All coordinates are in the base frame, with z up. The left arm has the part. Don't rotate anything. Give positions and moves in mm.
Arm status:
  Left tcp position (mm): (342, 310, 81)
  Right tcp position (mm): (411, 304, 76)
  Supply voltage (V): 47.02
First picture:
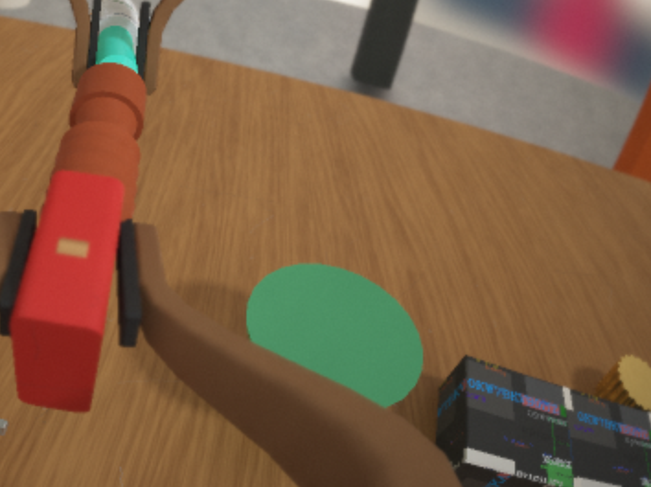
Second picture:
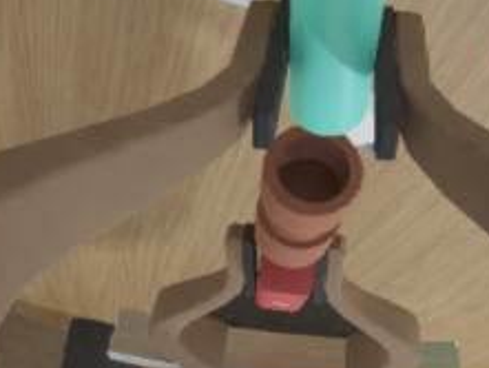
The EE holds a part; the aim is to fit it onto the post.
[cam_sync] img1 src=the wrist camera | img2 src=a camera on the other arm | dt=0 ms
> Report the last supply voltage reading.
47.02 V
